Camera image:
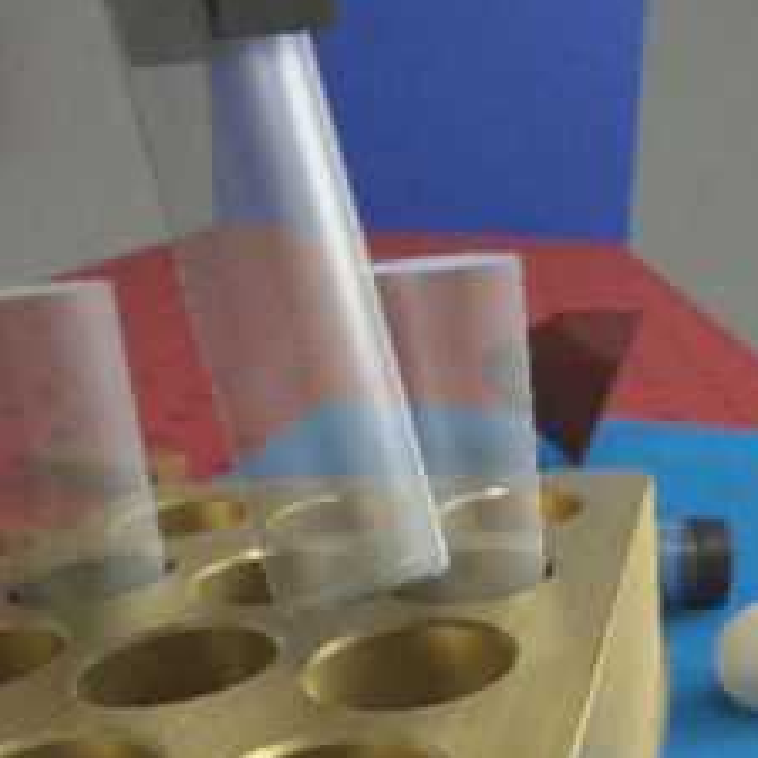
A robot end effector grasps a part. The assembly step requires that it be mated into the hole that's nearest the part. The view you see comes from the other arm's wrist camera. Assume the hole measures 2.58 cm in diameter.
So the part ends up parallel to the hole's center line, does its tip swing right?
No
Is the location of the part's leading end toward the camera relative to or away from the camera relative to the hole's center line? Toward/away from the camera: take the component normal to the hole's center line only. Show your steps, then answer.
Tip at (365, 592), hole at (410, 659)
Gap along the axis ≈ 6.9 mm
Pushed straight in, it lands at (372, 640)
Its miss has a component of 25.1 px away from the camera
Scale that way ≈ 3.05 px/mm
Offset = 25.1 / 3.05 = 8.2 mm
So: Away
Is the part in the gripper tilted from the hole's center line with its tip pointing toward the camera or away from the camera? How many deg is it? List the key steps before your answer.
If it were straight, the part would be seen about 70° from end-on
It's seen about 85° from end-on
Its rear end leans 85 - 70 = 15° away from the camera, so its tip points toward the camera
So: 15 deg toward
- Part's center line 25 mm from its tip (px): (314, 407)
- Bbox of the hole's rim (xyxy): [308, 620, 511, 706]
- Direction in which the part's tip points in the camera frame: [0.25, 0.96, 0.09]
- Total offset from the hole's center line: 9.4 mm
